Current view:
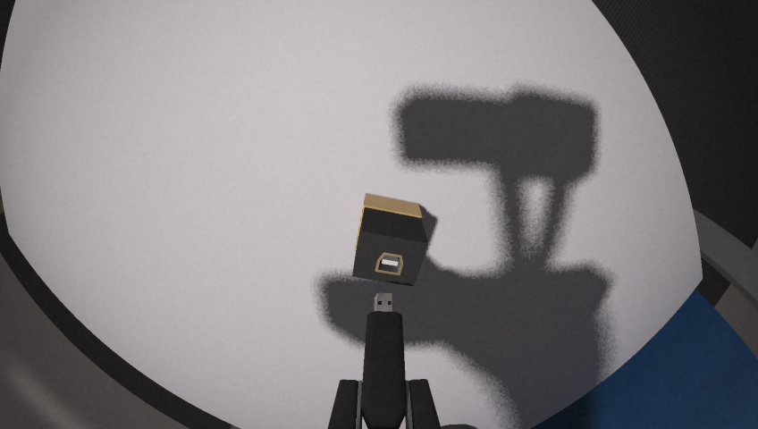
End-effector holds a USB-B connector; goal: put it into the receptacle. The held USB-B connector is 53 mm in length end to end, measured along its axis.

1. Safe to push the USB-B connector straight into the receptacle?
No. Swing the USB-B connector's back end 3° toward the viewer, pivoting on its tip. Roll it 12° clockwise, as seen from its back end. Shift the USB-B connector 3 mm to the right and 10 mm toward the viewer. Then push it straight in.

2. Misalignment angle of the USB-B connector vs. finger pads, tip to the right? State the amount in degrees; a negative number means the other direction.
1

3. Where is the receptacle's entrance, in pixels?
(390, 263)

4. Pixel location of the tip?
(384, 299)

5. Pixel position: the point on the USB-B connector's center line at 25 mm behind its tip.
(384, 350)

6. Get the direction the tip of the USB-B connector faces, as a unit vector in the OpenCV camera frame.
[0.02, -0.46, 0.89]

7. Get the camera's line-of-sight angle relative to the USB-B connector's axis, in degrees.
45

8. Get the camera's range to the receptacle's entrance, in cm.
11.4 cm

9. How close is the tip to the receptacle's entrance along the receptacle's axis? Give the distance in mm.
10 mm

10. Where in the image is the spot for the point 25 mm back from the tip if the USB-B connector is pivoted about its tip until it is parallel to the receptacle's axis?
(385, 348)

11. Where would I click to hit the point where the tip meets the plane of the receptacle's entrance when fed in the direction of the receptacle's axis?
(384, 283)
